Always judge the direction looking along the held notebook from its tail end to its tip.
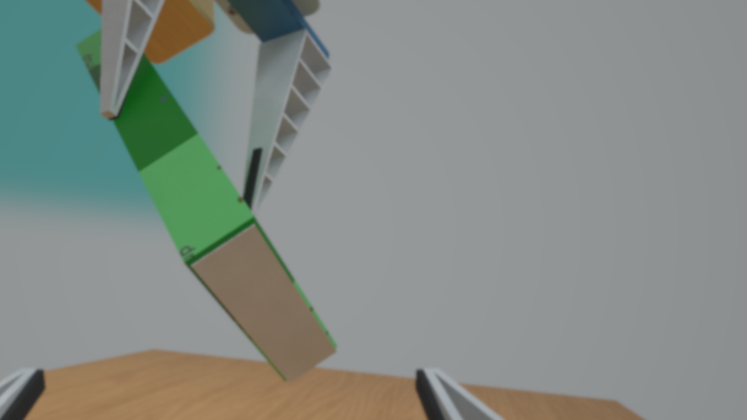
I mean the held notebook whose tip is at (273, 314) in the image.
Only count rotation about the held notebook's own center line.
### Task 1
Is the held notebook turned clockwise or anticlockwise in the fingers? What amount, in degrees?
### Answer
anticlockwise, 12.4°
